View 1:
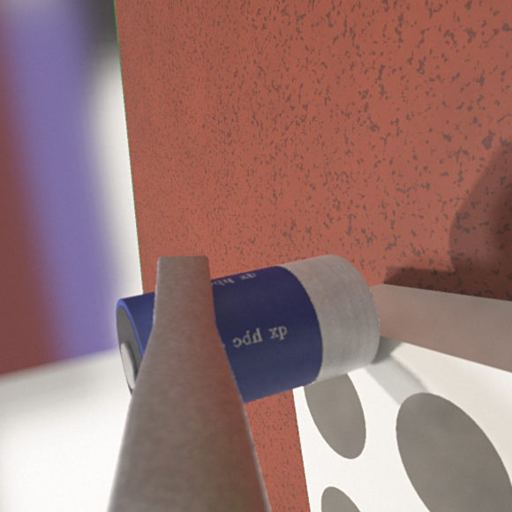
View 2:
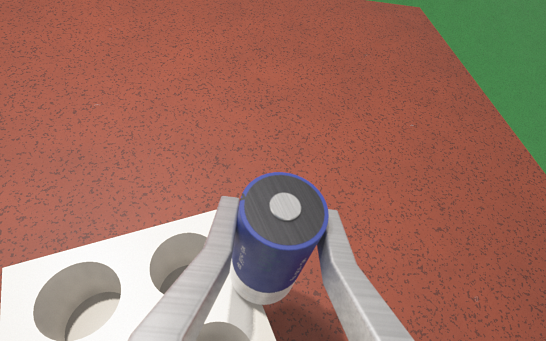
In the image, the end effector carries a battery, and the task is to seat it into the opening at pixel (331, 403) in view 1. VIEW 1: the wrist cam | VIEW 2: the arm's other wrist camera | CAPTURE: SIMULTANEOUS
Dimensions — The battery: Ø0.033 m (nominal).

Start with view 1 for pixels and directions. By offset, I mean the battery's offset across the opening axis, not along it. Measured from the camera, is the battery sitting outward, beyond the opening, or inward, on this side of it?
Inward

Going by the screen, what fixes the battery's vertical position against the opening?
Bring it lower

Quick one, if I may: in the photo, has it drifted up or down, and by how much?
Up, 25.0 mm

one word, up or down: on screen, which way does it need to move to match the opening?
down
